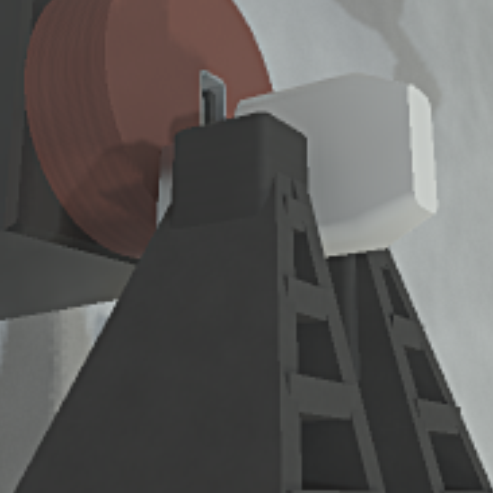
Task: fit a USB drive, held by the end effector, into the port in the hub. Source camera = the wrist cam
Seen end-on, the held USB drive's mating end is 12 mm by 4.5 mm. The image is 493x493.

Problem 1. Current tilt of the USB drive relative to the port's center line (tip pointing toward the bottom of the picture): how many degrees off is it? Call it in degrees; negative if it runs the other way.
-1.5
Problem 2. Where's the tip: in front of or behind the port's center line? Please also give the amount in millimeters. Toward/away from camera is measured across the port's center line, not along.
in front, 16.2 mm
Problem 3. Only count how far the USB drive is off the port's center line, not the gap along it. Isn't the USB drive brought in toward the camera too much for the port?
Yes
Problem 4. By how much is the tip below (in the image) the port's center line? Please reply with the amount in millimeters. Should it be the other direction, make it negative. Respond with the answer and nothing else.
+8.3
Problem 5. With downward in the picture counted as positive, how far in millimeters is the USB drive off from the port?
+8.3 mm
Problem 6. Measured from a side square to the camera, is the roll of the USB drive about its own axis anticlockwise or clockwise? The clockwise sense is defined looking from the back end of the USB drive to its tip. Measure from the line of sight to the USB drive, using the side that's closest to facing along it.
clockwise
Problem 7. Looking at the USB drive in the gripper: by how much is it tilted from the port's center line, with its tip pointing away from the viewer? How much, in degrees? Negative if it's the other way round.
+1.7
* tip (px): (168, 198)
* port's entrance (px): (213, 120)
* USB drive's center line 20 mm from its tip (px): (312, 170)
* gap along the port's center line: 1.3 mm
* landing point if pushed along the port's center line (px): (160, 200)
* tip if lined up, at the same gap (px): (221, 118)
